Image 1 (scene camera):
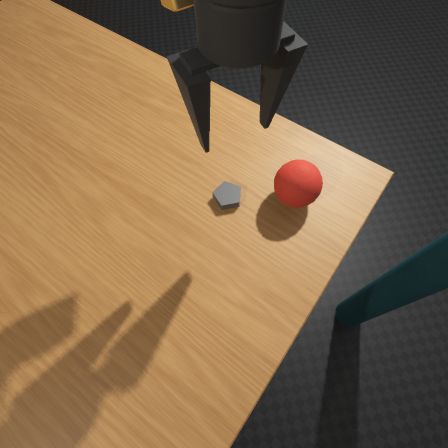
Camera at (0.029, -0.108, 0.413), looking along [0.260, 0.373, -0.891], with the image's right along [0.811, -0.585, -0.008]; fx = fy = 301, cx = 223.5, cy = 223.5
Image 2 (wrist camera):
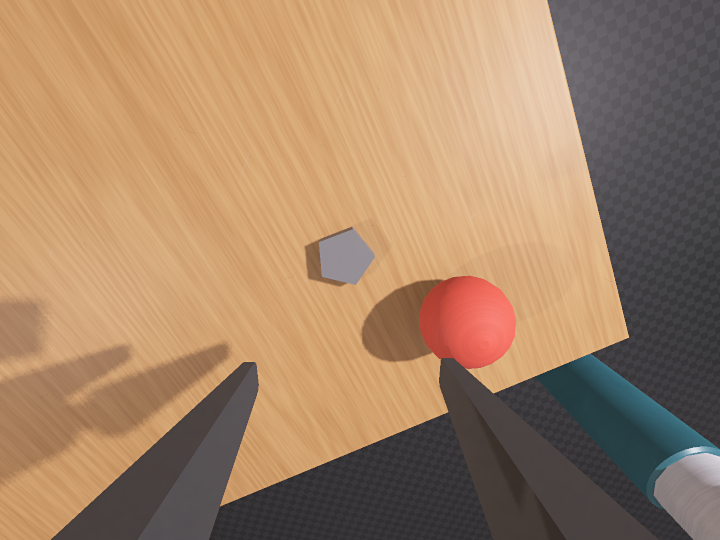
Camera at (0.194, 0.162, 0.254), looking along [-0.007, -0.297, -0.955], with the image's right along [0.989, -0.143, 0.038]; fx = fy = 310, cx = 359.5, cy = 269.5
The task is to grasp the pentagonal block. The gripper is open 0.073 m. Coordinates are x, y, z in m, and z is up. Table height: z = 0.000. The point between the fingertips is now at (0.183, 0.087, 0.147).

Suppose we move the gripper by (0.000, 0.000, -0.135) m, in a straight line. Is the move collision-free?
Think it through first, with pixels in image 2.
Path of the gripper's tip: (349, 372) to (348, 271)
Height above the table: 0.147 m to 0.012 m
Nothing is in the way.
Answer: Yes.

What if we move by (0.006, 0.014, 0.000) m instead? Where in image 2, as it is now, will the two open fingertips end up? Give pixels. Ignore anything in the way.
(263, 340) and (452, 337)

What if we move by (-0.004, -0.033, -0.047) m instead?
(286, 373) and (413, 370)
